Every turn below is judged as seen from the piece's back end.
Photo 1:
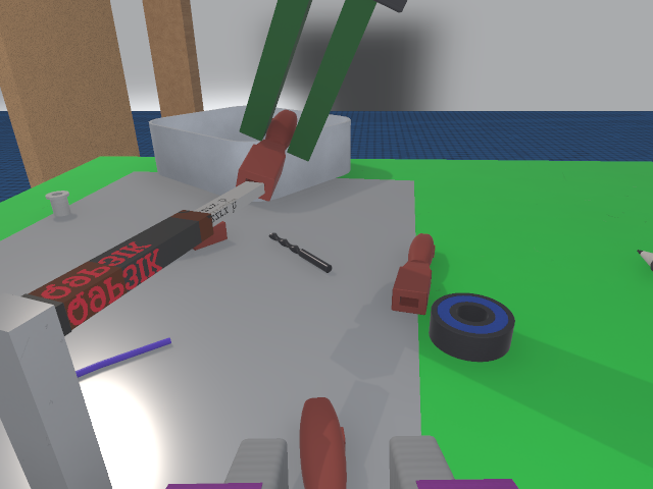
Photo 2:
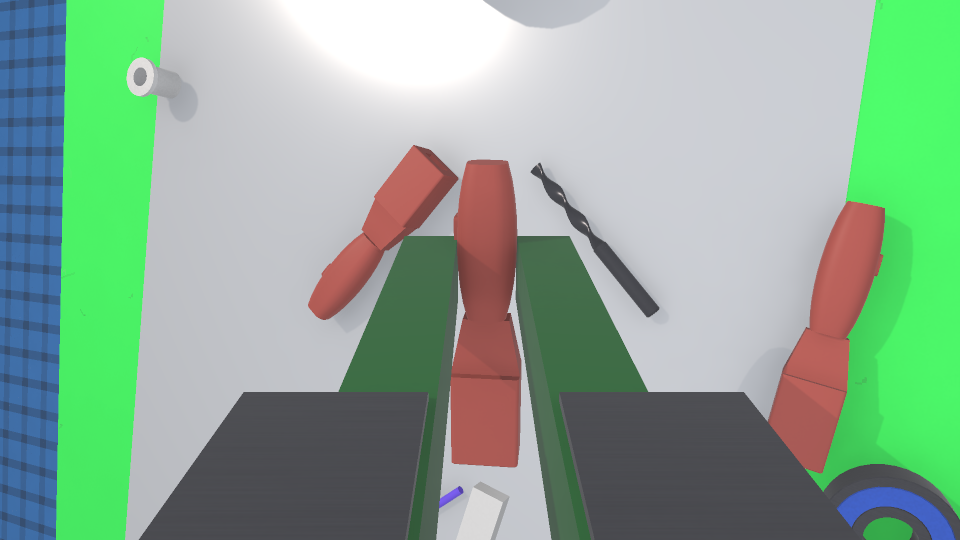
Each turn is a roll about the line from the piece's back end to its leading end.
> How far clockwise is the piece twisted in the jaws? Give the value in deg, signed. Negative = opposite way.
6
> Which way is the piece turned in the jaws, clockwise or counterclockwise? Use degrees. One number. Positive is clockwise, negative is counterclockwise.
6
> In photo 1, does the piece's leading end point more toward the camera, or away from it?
Toward
